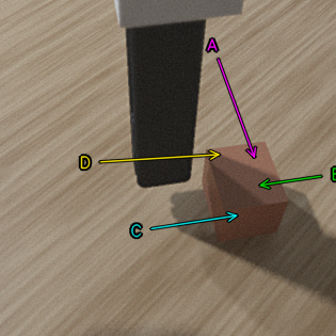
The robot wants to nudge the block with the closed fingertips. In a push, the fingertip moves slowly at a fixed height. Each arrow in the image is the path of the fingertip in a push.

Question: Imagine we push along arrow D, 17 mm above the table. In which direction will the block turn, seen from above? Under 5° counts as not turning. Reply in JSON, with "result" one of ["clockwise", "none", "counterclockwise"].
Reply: {"result": "clockwise"}
